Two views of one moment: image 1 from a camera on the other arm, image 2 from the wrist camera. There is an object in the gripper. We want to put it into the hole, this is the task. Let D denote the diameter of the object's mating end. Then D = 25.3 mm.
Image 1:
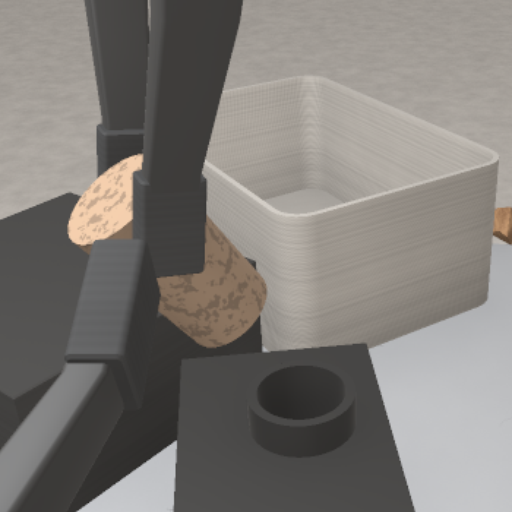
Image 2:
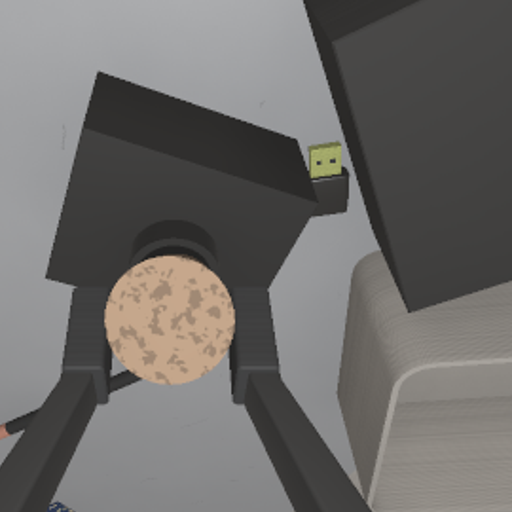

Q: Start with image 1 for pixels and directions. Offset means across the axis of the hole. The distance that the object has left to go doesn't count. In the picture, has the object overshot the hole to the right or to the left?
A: It has overshot to the left.

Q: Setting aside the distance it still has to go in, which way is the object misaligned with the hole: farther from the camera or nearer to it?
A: Nearer

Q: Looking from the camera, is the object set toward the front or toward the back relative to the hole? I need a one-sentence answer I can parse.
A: It is set toward the front.

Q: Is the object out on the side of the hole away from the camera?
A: No

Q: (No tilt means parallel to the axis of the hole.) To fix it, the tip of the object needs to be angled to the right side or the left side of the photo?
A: It needs to be angled to the left side.

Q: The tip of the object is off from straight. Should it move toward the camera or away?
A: toward
